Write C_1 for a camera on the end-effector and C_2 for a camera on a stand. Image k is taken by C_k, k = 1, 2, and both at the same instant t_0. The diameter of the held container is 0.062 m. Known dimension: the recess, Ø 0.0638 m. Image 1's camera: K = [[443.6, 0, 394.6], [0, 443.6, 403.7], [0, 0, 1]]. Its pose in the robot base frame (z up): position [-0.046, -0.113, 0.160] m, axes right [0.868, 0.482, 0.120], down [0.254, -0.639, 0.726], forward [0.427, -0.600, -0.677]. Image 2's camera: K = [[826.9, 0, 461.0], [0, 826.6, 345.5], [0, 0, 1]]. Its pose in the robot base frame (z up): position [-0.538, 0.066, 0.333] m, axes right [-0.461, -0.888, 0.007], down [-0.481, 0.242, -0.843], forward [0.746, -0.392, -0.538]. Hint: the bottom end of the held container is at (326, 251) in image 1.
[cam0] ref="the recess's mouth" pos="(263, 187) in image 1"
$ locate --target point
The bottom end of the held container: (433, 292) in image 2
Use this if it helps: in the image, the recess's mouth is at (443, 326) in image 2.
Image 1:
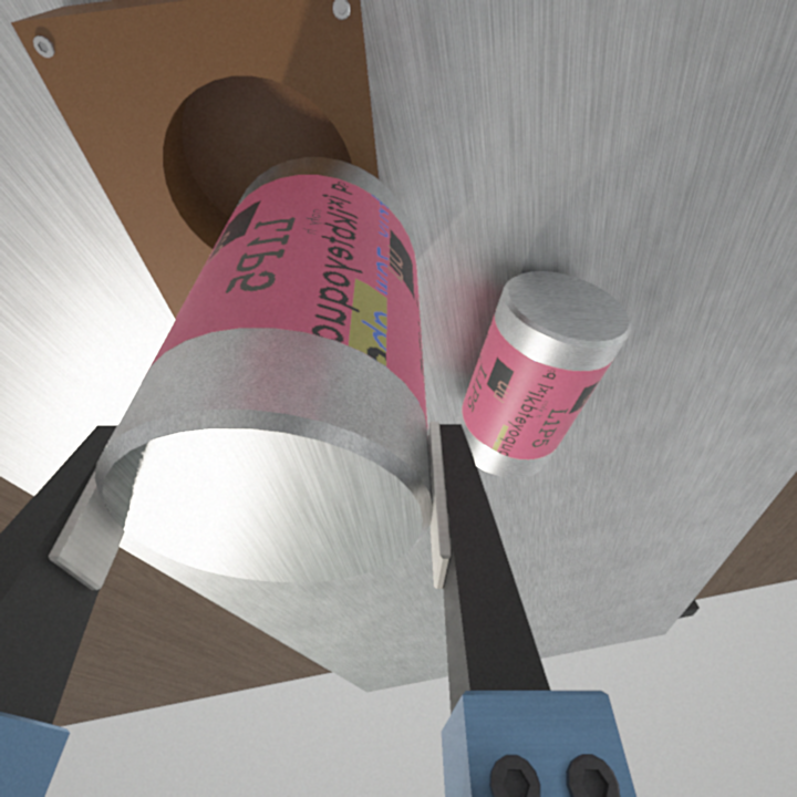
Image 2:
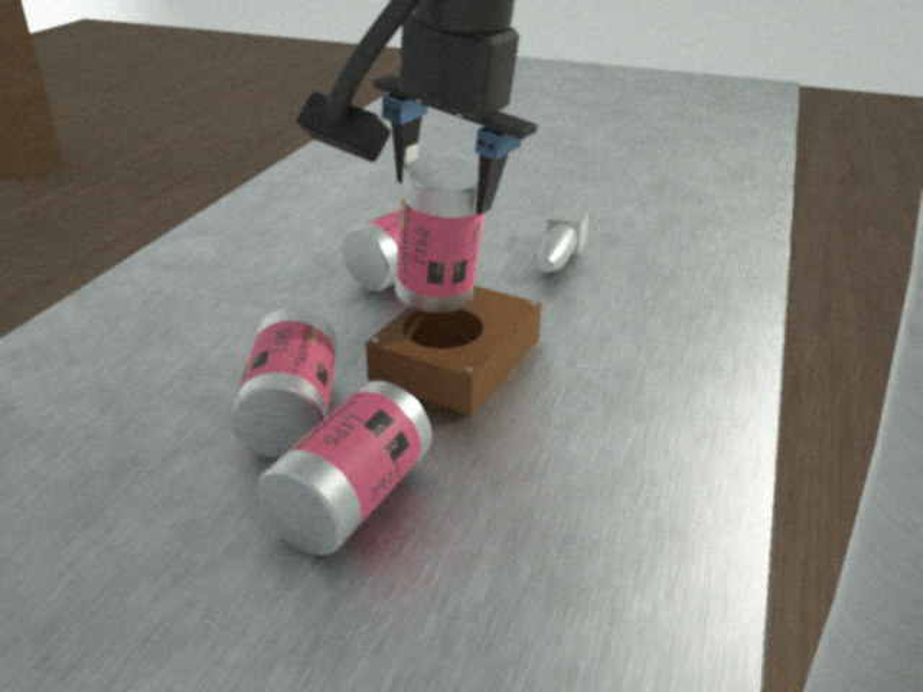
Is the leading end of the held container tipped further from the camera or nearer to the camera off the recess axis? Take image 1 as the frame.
nearer
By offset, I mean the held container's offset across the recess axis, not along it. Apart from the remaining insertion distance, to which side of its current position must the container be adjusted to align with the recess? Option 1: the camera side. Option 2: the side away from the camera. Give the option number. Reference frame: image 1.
1
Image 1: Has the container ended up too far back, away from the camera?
Yes
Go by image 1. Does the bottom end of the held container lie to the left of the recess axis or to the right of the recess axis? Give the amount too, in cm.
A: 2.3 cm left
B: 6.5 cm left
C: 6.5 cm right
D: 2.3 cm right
D
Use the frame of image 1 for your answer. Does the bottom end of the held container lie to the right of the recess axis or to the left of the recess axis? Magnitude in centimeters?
2.3 cm right
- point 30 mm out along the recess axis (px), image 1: (255, 227)
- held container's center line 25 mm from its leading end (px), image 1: (318, 291)
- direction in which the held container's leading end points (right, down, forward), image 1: [0.00, -0.74, 0.68]
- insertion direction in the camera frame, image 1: [-0.12, -0.73, 0.68]
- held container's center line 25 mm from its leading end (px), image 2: (436, 265)
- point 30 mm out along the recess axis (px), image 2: (442, 293)
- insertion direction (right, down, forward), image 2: [-0.01, 0.84, 0.54]
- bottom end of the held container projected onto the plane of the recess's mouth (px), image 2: (433, 311)
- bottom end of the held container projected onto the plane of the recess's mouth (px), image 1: (325, 228)
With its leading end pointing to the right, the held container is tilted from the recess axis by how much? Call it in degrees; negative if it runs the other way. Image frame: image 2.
-6
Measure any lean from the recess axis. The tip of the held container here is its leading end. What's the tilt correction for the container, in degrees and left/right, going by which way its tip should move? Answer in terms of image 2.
6° right
